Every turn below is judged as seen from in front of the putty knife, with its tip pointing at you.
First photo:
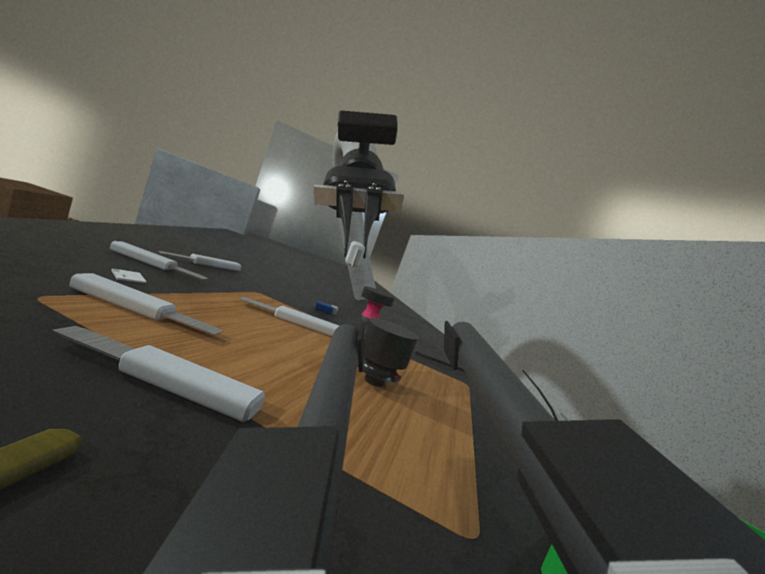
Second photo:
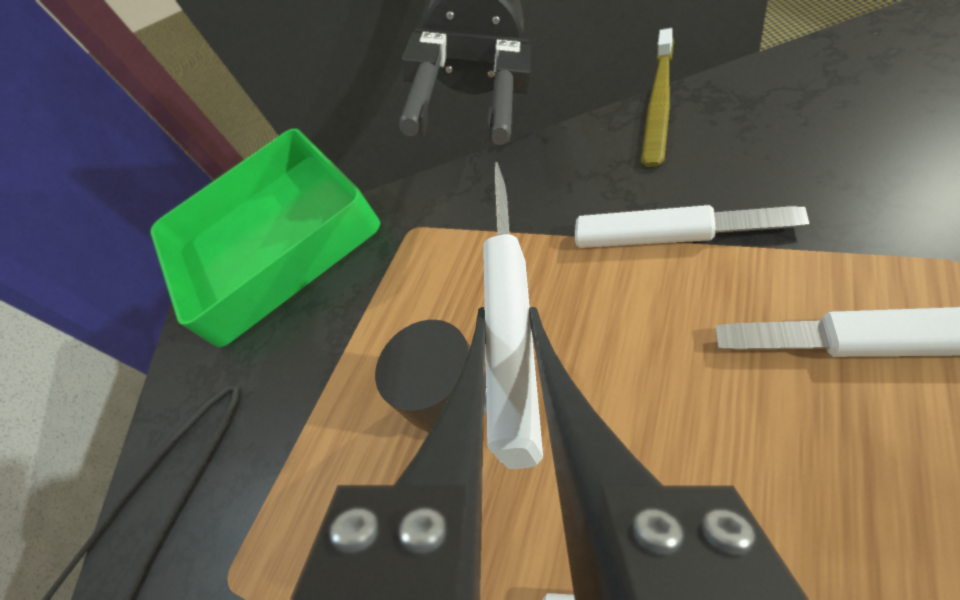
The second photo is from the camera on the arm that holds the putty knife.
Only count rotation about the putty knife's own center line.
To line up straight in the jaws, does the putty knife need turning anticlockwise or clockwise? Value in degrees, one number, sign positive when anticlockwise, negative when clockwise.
+16
